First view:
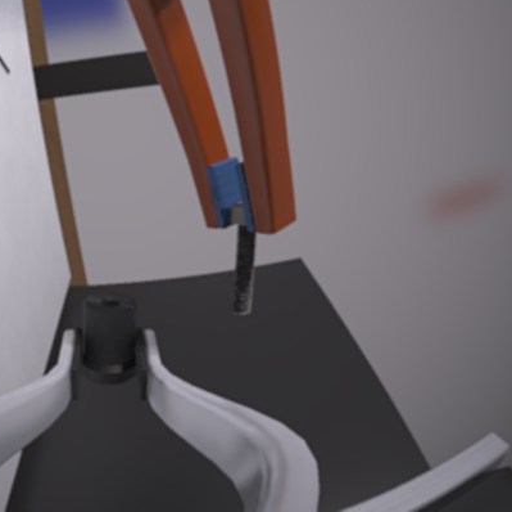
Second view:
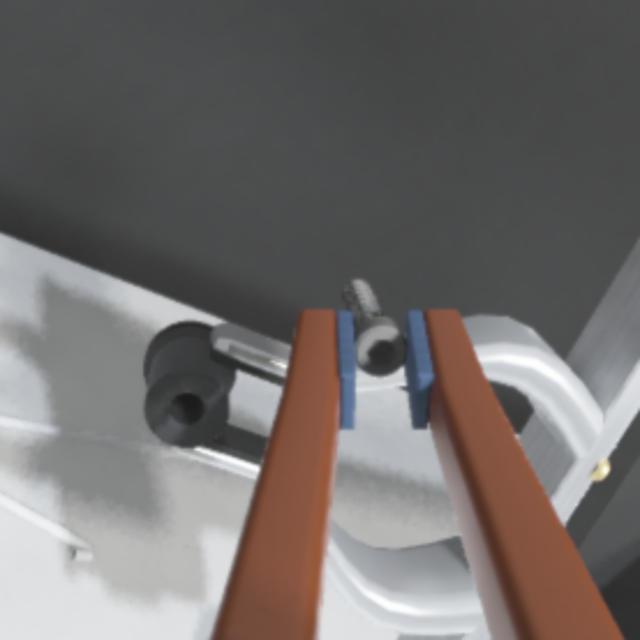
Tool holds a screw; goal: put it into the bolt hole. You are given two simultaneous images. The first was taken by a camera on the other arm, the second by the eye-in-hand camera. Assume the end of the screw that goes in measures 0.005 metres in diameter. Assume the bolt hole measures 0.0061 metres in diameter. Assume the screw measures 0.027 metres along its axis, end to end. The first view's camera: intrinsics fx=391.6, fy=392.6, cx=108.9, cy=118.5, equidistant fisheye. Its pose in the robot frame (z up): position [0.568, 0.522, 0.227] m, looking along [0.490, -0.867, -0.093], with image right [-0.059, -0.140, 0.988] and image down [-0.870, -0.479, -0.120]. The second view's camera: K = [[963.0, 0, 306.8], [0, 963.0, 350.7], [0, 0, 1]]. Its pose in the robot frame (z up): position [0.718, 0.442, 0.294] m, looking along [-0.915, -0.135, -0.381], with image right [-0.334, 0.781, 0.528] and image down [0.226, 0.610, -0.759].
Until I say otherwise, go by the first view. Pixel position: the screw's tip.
(240, 310)
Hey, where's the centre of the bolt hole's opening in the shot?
(110, 301)
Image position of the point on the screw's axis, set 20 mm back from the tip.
(246, 233)
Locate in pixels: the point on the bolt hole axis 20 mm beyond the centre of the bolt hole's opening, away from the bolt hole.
(111, 233)
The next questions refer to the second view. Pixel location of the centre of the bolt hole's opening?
(187, 410)
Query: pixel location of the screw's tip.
(356, 293)
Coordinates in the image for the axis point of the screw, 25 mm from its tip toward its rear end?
(379, 347)
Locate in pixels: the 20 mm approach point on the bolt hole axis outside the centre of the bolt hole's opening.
(182, 464)
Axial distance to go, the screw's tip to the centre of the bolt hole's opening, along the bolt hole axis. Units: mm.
2.7 mm
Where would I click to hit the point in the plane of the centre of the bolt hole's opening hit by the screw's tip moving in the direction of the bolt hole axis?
(354, 288)
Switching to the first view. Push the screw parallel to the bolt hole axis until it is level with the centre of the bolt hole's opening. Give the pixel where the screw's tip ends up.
(239, 320)
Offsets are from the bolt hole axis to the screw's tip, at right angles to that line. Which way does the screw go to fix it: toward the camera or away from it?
Away from the camera, 11.1 mm.
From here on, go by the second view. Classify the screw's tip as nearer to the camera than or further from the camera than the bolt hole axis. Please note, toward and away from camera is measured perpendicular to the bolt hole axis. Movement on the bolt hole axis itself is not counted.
Nearer
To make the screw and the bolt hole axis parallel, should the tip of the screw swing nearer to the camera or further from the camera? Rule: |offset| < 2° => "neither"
neither
